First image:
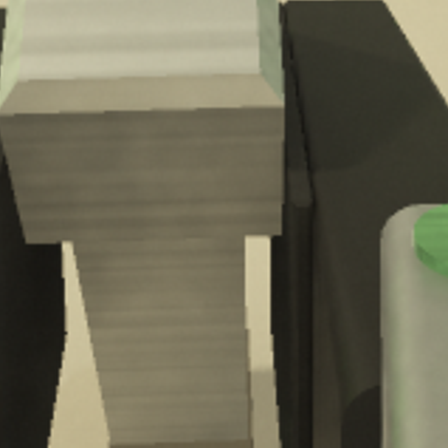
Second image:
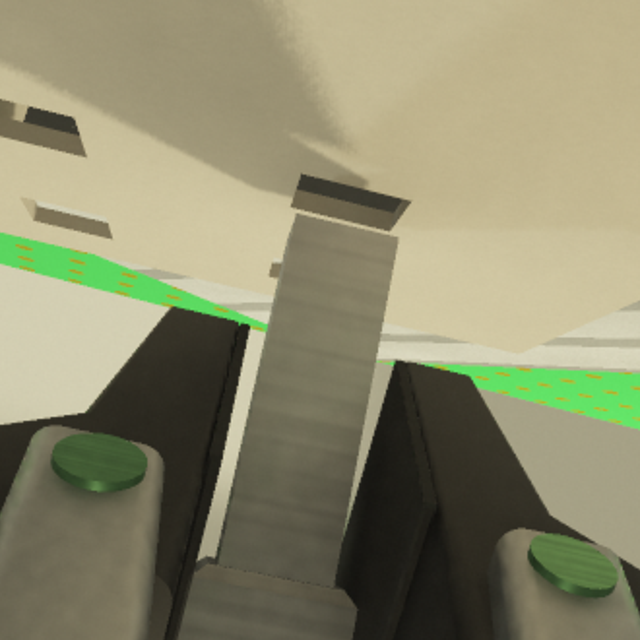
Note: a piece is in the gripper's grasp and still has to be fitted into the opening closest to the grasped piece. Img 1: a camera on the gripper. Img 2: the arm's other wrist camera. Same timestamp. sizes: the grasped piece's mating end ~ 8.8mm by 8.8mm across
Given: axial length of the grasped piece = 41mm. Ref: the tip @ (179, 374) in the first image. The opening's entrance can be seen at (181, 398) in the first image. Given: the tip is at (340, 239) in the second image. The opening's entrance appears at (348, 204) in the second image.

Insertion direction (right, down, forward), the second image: [0.20, -0.93, 0.30]
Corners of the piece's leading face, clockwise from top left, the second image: (296, 213), (399, 237), (379, 262), (286, 241)
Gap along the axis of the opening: 3.2 mm
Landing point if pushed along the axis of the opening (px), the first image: (181, 395)
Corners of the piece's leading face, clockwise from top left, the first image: (115, 313), (243, 309), (247, 439), (110, 444)
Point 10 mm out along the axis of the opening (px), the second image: (324, 313)

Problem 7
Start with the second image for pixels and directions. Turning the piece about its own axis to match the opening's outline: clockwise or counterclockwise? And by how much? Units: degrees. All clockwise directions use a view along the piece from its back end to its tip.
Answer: 0 deg

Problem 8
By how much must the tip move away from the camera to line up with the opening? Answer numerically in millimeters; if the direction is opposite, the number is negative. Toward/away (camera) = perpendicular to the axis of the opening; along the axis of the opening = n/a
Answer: -0.2
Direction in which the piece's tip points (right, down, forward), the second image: [0.19, -0.94, 0.30]
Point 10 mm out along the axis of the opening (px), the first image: (175, 330)
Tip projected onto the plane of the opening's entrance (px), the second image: (347, 205)
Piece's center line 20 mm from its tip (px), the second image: (292, 471)
